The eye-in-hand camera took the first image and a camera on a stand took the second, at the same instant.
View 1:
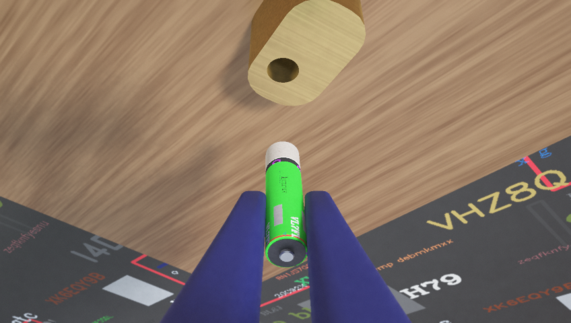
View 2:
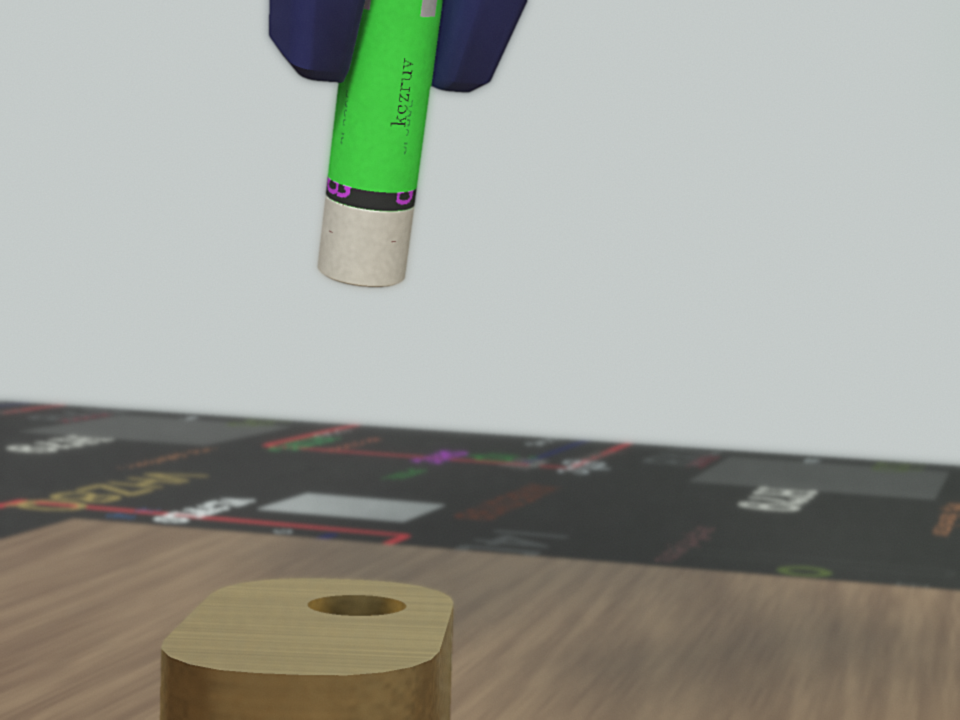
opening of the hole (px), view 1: [282, 70]
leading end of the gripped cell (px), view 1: [282, 154]
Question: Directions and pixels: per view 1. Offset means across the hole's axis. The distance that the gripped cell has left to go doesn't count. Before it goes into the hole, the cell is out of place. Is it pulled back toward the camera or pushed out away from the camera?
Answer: Pushed out
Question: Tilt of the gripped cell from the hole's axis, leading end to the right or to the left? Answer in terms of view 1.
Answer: left
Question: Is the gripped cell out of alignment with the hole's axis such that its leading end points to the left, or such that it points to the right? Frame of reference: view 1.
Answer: left
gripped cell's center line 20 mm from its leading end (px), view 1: [284, 193]
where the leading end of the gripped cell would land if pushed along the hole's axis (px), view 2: [352, 602]
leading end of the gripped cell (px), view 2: [360, 275]
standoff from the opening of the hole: 39 mm
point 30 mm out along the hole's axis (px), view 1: [282, 131]
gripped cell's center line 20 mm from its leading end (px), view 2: [381, 106]
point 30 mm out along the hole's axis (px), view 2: [363, 350]
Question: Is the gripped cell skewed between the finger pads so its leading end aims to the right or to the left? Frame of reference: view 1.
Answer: left
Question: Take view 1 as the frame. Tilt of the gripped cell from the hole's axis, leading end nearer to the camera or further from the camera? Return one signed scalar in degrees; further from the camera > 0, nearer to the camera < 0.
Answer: +16.6
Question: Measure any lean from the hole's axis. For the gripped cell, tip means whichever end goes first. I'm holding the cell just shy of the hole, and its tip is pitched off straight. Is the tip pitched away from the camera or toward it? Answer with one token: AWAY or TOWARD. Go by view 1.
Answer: AWAY
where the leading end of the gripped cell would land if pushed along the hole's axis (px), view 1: [282, 73]
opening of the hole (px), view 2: [357, 605]
